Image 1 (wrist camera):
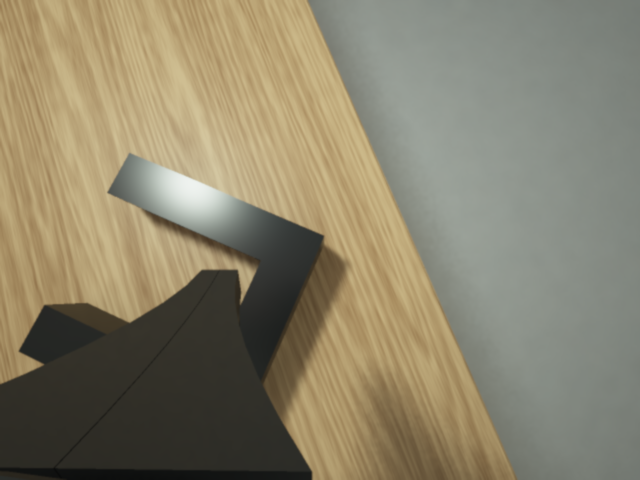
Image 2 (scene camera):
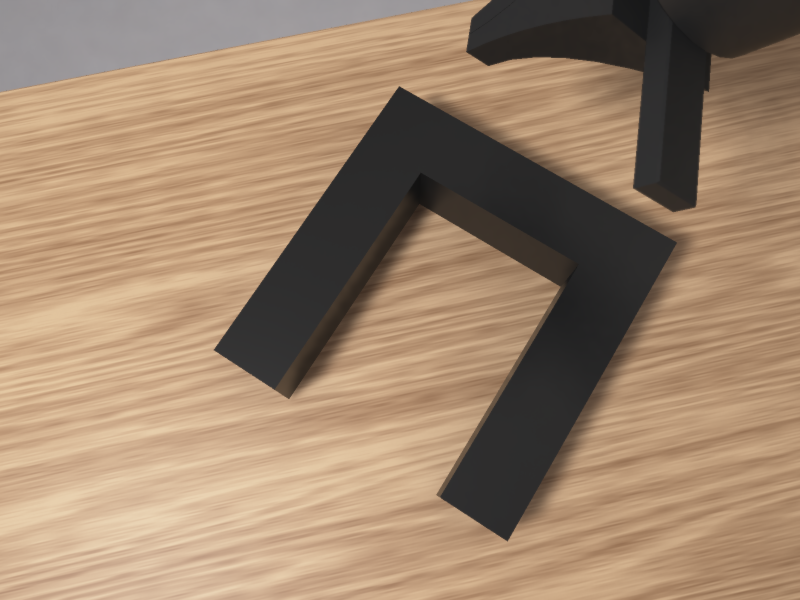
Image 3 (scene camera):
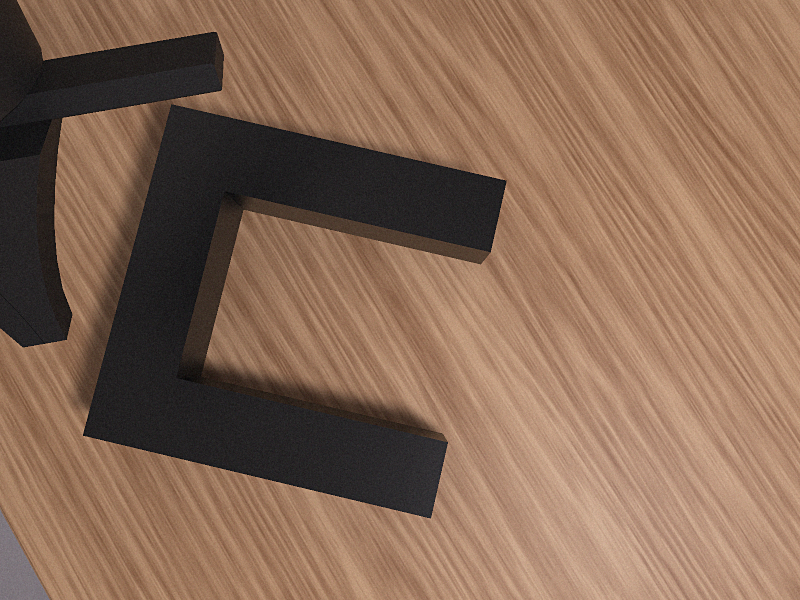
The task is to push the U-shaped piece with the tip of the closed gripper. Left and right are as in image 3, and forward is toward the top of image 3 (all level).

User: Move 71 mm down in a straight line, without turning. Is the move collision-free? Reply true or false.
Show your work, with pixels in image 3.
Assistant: Path of the gripper's tip: (49, 333) to (143, 341)
Height above the table: 122 mm to 51 mm
Nothing is in the way.
Answer: true
